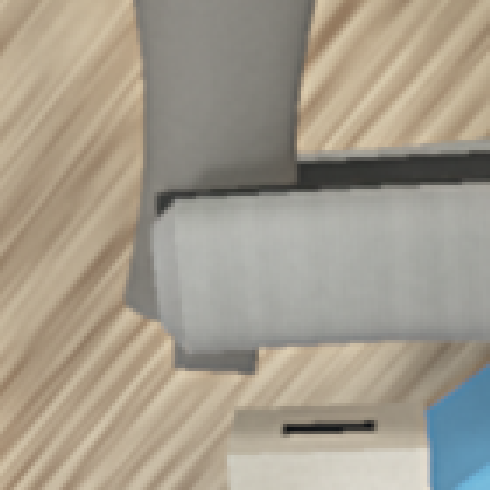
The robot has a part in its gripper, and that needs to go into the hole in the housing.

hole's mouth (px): [329, 427]
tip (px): [216, 366]
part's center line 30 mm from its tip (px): [223, 23]
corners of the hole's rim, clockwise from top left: [283, 423], [375, 420], [375, 432], [282, 435]
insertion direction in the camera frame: [0.03, 0.88, 0.47]
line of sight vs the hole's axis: 70 degrees
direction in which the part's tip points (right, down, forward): [-0.09, 0.71, 0.70]
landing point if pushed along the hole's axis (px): [221, 432]
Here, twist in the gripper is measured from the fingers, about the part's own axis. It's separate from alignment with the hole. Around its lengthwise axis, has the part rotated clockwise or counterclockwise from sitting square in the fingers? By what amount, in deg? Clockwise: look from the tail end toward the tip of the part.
counterclockwise, 1 degree
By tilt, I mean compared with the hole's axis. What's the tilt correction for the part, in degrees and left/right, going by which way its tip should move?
5° right
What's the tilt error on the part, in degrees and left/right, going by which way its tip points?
5° left
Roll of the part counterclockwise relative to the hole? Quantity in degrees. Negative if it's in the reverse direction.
0
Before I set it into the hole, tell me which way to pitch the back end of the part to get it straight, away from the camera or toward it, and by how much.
Away from the camera by 17°
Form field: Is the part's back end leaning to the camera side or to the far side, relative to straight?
The back end leans 17° to the camera side.
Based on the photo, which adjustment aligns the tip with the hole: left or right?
right
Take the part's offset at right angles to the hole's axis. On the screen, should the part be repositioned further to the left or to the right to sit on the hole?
It should be repositioned further to the right.
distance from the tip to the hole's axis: 9.2 mm
